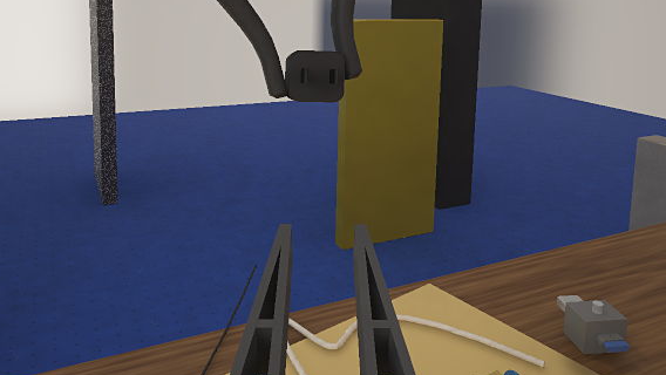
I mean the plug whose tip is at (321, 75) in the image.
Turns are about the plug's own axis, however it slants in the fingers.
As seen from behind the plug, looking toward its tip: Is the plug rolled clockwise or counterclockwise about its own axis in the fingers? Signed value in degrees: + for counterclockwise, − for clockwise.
16
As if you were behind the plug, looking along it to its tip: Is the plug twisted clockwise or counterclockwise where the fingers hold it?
counterclockwise
